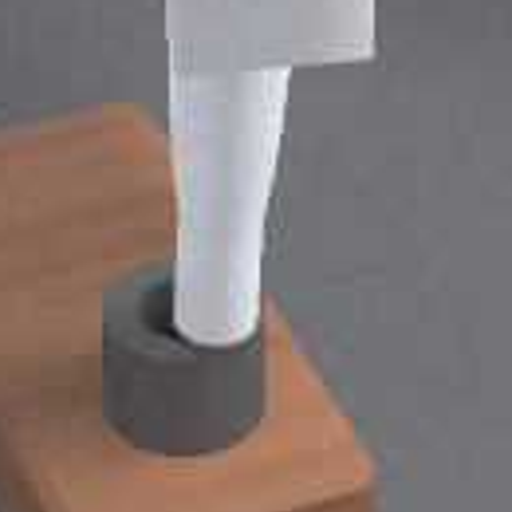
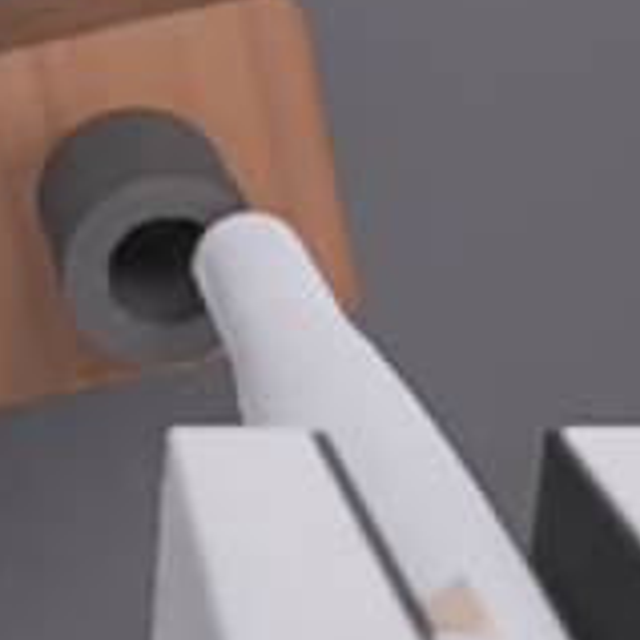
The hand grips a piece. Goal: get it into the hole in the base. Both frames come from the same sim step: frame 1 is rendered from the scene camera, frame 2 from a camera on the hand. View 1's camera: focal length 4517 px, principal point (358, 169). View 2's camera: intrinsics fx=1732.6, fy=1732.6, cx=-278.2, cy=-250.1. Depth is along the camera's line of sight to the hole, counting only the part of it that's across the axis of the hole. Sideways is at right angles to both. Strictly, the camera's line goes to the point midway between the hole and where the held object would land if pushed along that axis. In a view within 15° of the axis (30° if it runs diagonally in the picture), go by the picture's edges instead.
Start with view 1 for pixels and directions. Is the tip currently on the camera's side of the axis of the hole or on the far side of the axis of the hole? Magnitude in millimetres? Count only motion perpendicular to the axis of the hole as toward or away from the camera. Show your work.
View 1: tip at (215, 321), hole at (184, 307)
View 2: tip at (248, 261), hole at (167, 272)
Let g be the gap along the axis, d the offset away from view 1's camera, and s the offset to the right in view 1
s ≈ 2.9 mm
In view 1 it looks -1.3 mm out along the axis: 0.76 g + 0.65 d = -1.3
In view 2 it looks 1.4 mm out along the axis: 0.53 g - 0.46 d - 0.71 s = 1.4
Solving: g = 2.4 mm, d = -4.8 mm
=> 4.8 mm to the camera's side

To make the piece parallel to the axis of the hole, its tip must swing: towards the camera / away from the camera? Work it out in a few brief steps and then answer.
If it were straight, the piece would be seen about 49° from end-on
It's seen about 53° from end-on
Its back end leans 53 - 49 = 4° away from the camera, so its tip points towards the camera
=> Away

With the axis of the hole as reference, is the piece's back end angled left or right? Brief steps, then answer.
Tip at (215, 321)
20 mm back along its center line: (224, 146)
If it were straight, that would be at (214, 154)
The difference has a component of 10.0 px right
At about 11.0 px/mm, that's 10.0 / 11.0 = 0.9 mm
Its back end leans asin(0.9 / 20) = 3° that way, so its tip points left
=> Right

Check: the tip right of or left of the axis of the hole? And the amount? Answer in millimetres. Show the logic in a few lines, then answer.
Tip at (215, 321), hole at (184, 307)
Gap along the axis ≈ 2.4 mm
Pushed straight in, it lands at (215, 340)
Its miss has a component of 30.8 px right
Scale that way ≈ 10.6 px/mm
Offset = 30.8 / 10.6 = 2.9 mm
=> 2.9 mm right
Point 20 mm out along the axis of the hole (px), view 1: (183, 142)
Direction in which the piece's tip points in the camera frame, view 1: [-0.06, 0.82, 0.57]
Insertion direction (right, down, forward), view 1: [-0.02, 0.78, 0.62]
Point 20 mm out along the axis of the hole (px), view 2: (242, 436)
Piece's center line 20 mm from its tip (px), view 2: (324, 412)
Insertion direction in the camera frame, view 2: [0.01, -0.23, 0.97]
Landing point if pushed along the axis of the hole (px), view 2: (239, 245)
